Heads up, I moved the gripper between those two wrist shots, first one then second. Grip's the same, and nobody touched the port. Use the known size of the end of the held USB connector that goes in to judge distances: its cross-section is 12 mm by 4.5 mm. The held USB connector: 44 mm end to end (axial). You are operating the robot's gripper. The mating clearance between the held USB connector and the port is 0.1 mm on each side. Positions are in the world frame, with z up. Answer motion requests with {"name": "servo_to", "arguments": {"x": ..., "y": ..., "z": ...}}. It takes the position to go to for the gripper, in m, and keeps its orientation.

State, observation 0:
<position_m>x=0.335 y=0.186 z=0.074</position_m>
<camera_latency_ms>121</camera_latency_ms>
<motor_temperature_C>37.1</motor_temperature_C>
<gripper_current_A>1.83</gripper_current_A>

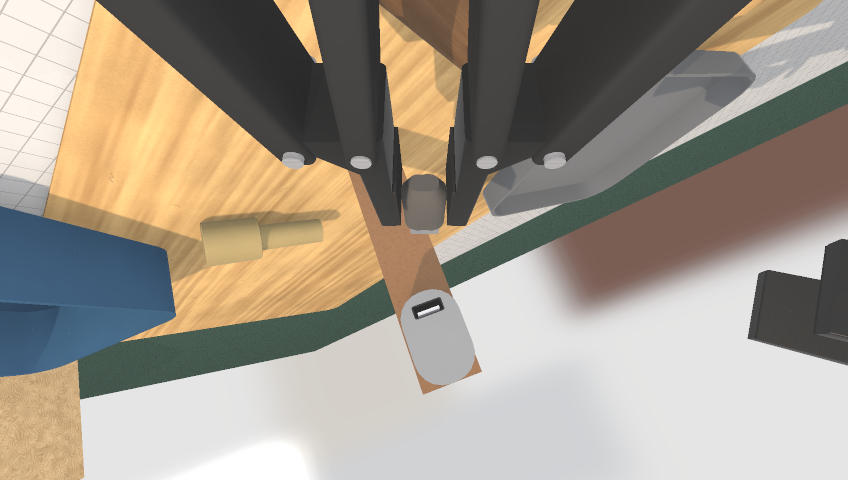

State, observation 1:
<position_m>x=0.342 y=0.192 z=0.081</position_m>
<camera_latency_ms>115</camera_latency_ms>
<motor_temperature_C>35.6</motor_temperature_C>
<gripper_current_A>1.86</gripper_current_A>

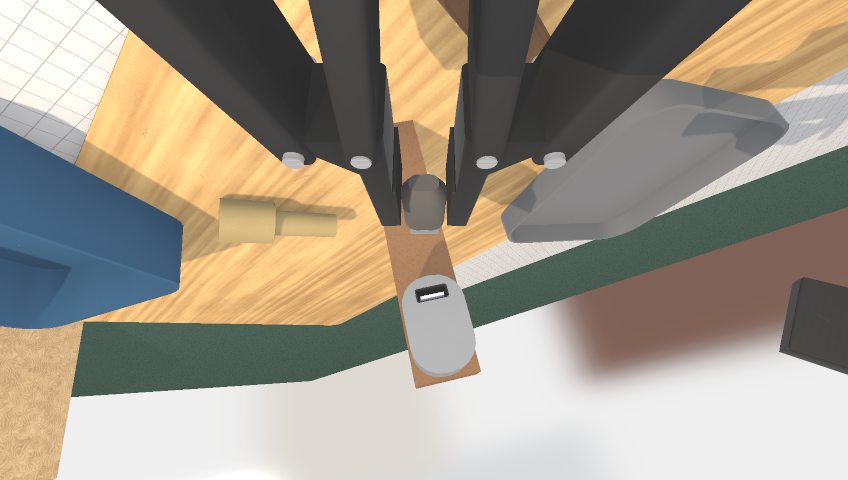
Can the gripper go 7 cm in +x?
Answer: {"name": "servo_to", "arguments": {"x": 0.412, "y": 0.192, "z": 0.081}}
